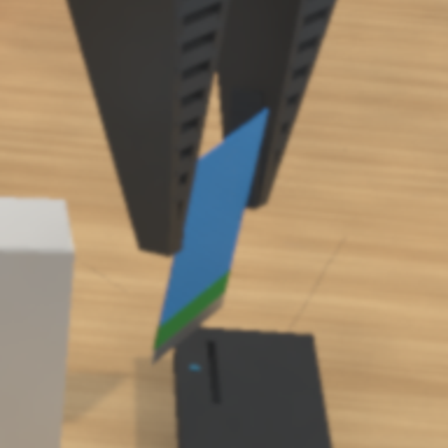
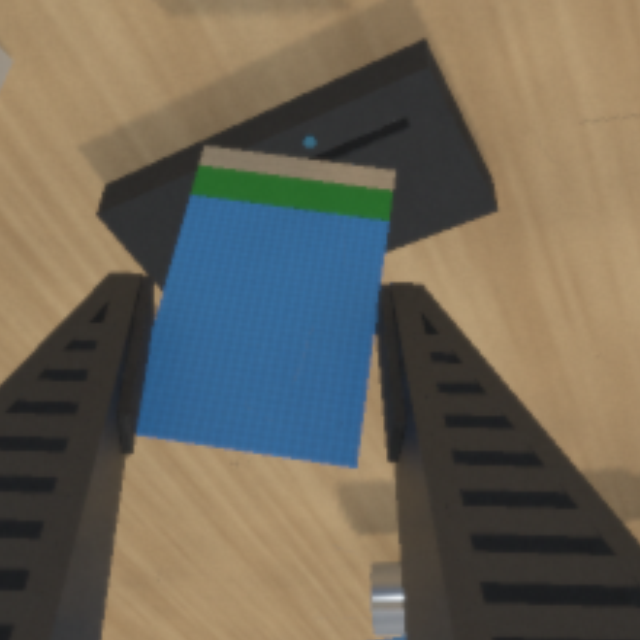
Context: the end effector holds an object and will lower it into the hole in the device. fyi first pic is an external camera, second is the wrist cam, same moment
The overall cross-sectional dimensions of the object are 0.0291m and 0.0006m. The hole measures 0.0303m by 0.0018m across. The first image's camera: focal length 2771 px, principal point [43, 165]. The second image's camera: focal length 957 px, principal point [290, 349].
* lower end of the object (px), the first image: [186, 335]
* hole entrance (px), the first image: [213, 370]
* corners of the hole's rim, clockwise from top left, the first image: [206, 339], [214, 339], [220, 403], [211, 402]
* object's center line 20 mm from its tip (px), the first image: [204, 257]
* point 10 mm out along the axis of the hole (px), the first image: [217, 327]
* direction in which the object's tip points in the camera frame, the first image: [-0.15, 0.83, 0.53]
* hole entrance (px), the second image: [321, 159]
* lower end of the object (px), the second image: [299, 159]
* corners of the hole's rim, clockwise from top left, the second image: [237, 190], [406, 118], [410, 126], [243, 197]
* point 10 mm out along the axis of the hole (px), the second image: [320, 198]
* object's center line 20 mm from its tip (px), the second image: [278, 262]
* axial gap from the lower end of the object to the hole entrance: 7.8 mm
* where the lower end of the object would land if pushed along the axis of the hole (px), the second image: [301, 130]
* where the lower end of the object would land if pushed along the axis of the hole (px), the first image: [183, 368]
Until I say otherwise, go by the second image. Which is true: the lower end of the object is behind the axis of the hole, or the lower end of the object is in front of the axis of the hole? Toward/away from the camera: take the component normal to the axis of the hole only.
in front
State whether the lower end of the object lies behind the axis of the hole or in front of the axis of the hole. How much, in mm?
in front, 5.3 mm
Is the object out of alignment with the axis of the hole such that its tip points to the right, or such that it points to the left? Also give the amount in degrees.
right, 6.1°
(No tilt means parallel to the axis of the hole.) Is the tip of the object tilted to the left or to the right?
The tip is tilted to the right.
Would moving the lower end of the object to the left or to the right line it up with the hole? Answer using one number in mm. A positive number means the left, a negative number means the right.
-3.4
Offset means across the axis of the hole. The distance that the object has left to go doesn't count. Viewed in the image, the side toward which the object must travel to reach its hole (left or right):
Right
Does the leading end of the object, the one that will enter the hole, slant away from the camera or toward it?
toward
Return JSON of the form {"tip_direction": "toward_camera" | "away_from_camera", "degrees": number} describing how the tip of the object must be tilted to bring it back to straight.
{"tip_direction": "away_from_camera", "degrees": 10.1}
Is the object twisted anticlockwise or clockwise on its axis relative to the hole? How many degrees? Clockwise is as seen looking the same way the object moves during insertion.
clockwise, 31.2°
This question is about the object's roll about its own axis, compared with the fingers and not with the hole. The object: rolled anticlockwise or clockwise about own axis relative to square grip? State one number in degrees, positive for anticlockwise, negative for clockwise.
1.0
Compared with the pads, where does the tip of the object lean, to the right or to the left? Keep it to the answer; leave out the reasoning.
right
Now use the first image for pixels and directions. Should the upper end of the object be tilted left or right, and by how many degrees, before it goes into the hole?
Left, 6.3 degrees
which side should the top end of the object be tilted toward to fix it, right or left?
left
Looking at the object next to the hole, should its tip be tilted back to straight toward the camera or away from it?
Its tip should be tilted back toward the camera.
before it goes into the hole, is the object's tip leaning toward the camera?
no
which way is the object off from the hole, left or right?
left
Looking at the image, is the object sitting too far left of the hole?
Yes
